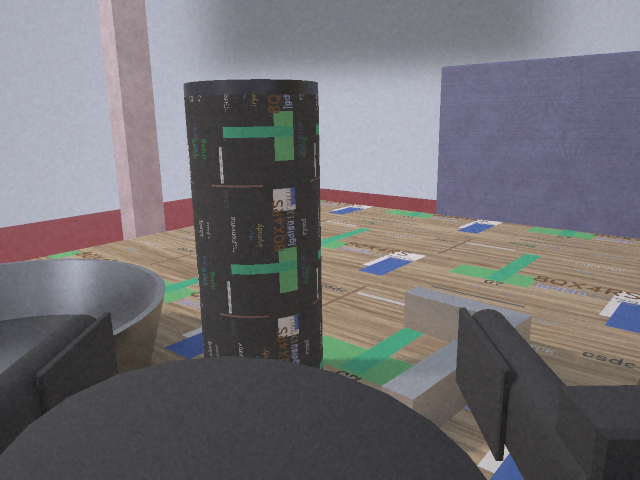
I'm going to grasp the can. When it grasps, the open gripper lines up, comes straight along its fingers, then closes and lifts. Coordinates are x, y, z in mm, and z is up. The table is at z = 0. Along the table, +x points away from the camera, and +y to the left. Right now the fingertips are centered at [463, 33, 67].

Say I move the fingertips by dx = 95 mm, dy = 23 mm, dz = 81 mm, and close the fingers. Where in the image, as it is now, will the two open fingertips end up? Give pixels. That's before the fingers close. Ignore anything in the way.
[128, 47] and [342, 43]

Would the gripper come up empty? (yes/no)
yes

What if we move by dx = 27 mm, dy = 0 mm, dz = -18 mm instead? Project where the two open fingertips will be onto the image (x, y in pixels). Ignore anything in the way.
[157, 362] and [430, 359]

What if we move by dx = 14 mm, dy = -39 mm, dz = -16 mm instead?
[281, 376] and [582, 373]
